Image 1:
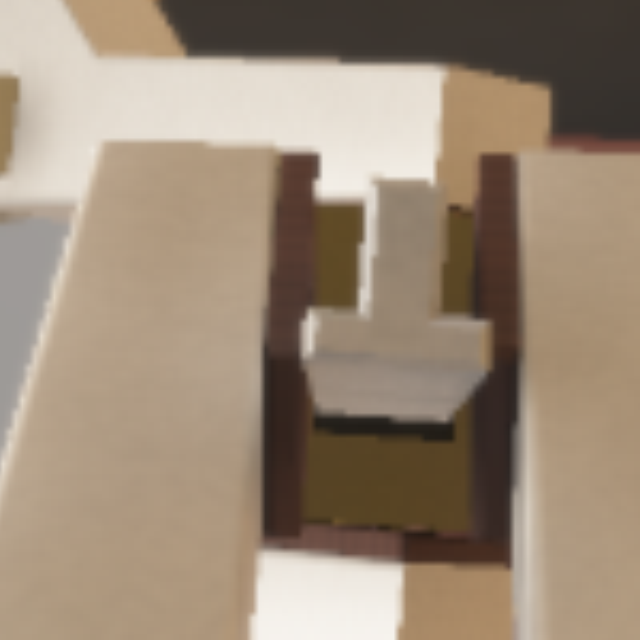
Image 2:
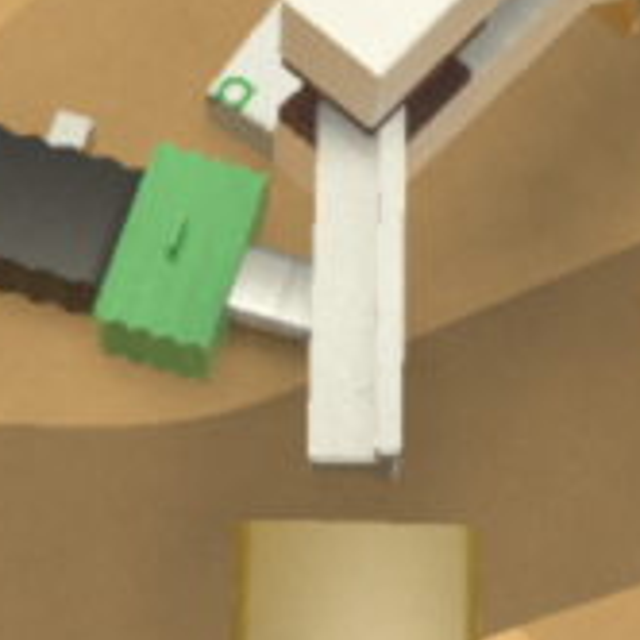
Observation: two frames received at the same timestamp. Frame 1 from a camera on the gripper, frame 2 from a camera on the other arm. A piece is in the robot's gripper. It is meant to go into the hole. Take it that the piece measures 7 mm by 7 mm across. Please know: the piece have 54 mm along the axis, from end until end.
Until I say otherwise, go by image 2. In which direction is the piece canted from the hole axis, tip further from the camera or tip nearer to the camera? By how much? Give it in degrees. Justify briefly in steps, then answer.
Tip at (353, 467)
20 mm back along its center line: (358, 234)
If it were straight, that would be at (358, 233)
The difference has a component of 0.6 px further from the camera
At about 5.38 px/mm, that's 0.6 / 5.38 = 0.1 mm
Its back end leans asin(0.1 / 20) = 0° that way
Answer: 0°

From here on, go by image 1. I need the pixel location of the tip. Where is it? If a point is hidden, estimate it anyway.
(387, 351)

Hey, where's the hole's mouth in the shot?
(388, 365)

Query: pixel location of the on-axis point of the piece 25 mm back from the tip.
(392, 321)

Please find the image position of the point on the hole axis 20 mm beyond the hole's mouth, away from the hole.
(390, 344)

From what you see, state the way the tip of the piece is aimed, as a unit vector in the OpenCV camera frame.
[-0.04, 0.28, 0.96]

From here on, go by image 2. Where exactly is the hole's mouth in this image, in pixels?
(355, 556)

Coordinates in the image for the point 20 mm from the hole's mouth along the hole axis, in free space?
(361, 313)

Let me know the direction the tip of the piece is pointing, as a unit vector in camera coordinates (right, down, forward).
[-0.03, 0.93, -0.36]

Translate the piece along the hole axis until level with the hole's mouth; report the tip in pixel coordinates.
(351, 555)

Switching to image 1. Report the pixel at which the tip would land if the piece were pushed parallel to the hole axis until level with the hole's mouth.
(386, 358)
